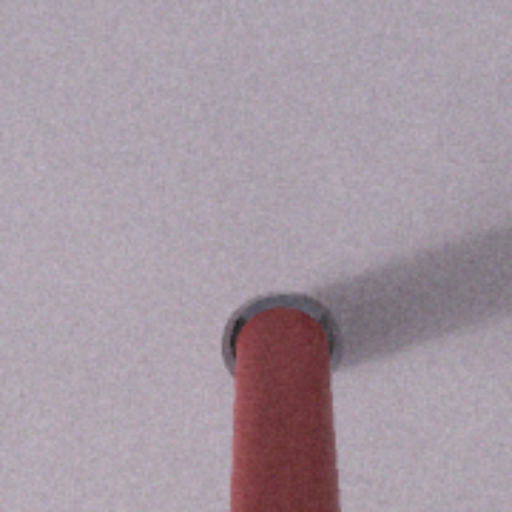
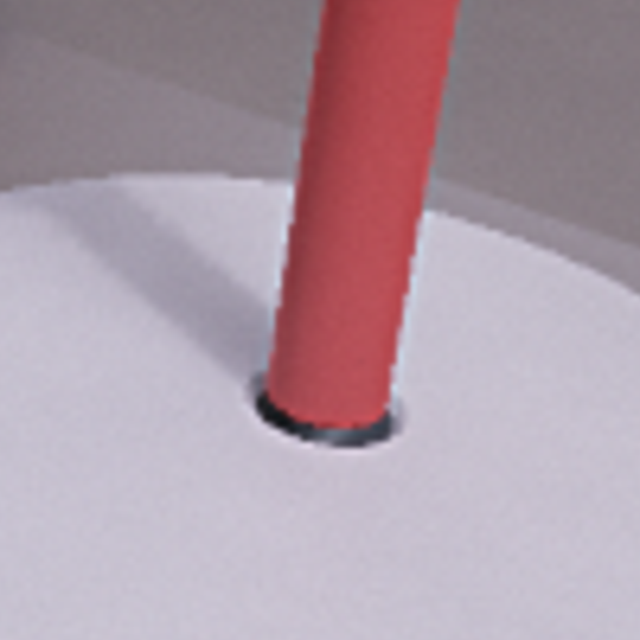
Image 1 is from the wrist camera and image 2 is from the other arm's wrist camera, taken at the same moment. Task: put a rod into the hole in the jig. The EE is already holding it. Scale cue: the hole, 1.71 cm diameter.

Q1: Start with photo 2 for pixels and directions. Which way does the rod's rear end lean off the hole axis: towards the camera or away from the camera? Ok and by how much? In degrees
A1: 0°
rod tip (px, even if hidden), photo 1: [282, 346]
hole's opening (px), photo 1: [282, 347]
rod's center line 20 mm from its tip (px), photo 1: [283, 408]
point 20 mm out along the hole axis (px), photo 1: [282, 407]
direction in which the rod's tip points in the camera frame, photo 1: [-0.02, -0.59, 0.81]
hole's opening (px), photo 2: [326, 403]
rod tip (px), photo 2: [325, 401]
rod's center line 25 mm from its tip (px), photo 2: [354, 222]
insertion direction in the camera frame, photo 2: [-0.06, 0.92, 0.39]
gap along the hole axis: 0.2 mm
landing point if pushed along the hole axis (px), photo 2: [325, 403]
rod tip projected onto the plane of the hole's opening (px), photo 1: [282, 346]
